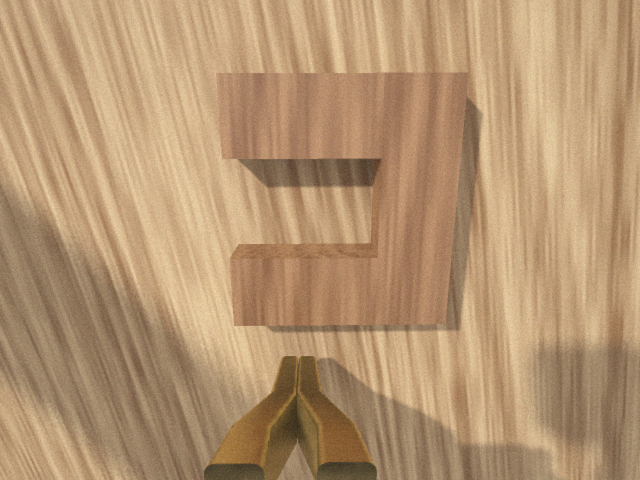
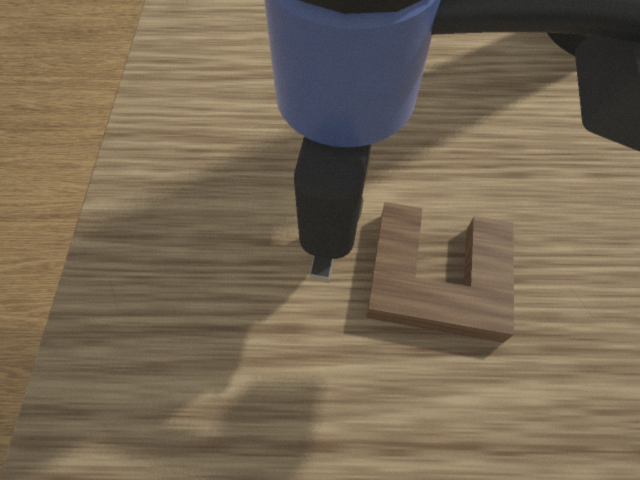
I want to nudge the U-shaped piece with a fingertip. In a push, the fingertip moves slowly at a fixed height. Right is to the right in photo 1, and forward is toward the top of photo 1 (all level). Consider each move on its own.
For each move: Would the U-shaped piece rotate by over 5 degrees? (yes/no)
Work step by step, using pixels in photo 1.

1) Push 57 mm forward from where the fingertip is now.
Center of mass: (352, 204)
Path: (299, 381) to (295, 226)
Looking along the push, its line passes 18 mm left of the center of mass.
Pushing on the left turns it clockwise.
Answer: yes

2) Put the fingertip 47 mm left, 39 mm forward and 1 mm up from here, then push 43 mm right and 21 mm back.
Center of mass: (352, 204)
Path: (152, 281) to (284, 337)
Looking along the push, its line passes 51 mm right of the center of mass.
Pushing on the right turns it counterclockwise.
Answer: yes

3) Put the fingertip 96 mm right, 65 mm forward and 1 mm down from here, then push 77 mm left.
Center of mass: (352, 204)
Path: (600, 199) to (357, 201)
Looking along the push, its line passes 1 mm right of the center of mass.
That leaves almost no lever to turn it.
Answer: no

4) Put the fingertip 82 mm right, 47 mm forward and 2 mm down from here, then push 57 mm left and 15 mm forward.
Center of mass: (352, 204)
Path: (545, 255) to (376, 212)
Looking along the push, its line passes 1 mm left of the center of mass.
That leaves almost no lever to turn it.
Answer: no

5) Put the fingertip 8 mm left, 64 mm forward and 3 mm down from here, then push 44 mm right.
Center of mass: (352, 204)
Path: (272, 204) to (410, 203)
The line of the push goes through the center of mass.
That leaves almost no lever to turn it.
Answer: no

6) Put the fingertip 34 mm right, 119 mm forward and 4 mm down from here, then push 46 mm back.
Center of mass: (352, 204)
Path: (411, 13) to (403, 174)
Looking along the push, its line passes 16 mm left of the center of mass.
Pushing on the left turns it clockwise.
Answer: yes

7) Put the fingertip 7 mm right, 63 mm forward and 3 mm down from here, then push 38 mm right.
Center of mass: (352, 204)
Path: (318, 206) to (435, 205)
Looking along the push, its line passes 1 mm right of the center of mass.
That leaves almost no lever to turn it.
Answer: no

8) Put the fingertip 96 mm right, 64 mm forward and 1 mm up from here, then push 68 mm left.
Center of mass: (352, 204)
Path: (602, 205) to (384, 206)
The line of the push goes through the center of mass.
That leaves almost no lever to turn it.
Answer: no
